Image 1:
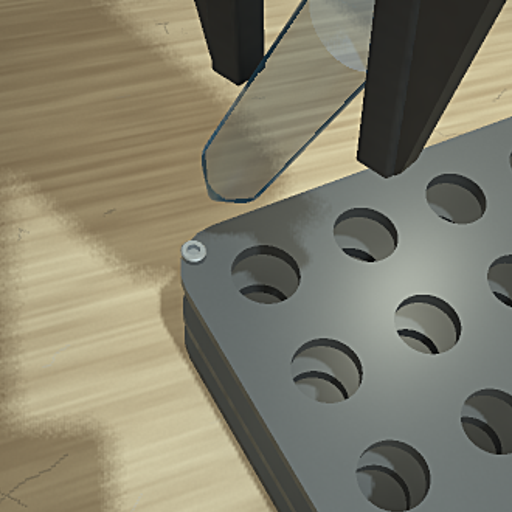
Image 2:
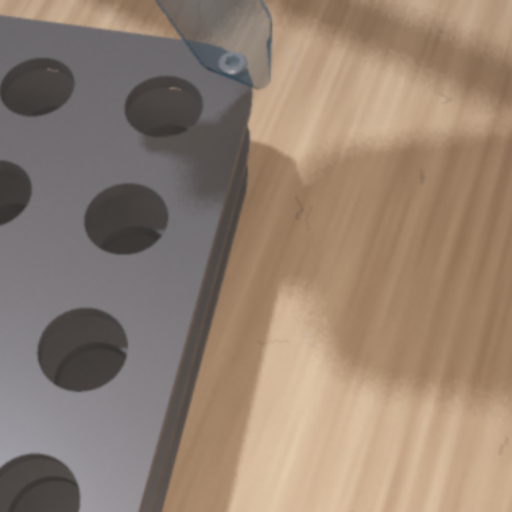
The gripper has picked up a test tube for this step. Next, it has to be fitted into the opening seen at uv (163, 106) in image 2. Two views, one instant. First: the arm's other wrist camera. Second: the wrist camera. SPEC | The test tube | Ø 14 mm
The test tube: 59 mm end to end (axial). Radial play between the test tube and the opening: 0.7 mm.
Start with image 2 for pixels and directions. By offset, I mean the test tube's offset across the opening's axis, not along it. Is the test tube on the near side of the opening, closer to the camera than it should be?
Yes

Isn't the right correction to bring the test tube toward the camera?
No

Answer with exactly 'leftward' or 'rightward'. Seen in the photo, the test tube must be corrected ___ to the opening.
leftward

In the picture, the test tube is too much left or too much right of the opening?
Too much right

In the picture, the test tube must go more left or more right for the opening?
More left

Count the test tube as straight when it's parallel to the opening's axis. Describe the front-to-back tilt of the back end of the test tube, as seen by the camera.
Leaning toward the camera

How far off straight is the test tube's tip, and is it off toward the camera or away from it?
2°, away from the camera

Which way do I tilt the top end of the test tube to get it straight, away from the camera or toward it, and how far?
Away from the camera, 2 degrees

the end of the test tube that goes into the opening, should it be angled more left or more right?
left
